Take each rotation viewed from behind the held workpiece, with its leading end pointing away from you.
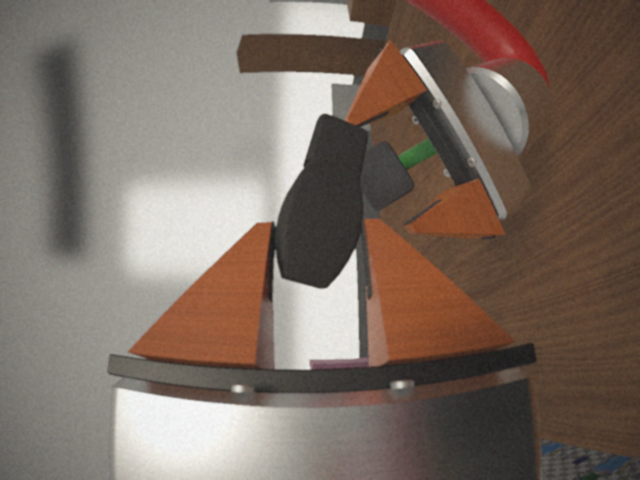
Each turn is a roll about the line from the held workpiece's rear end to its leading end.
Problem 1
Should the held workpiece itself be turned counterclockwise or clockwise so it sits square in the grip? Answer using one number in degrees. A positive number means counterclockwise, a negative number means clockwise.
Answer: 19
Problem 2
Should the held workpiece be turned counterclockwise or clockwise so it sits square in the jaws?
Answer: Counterclockwise
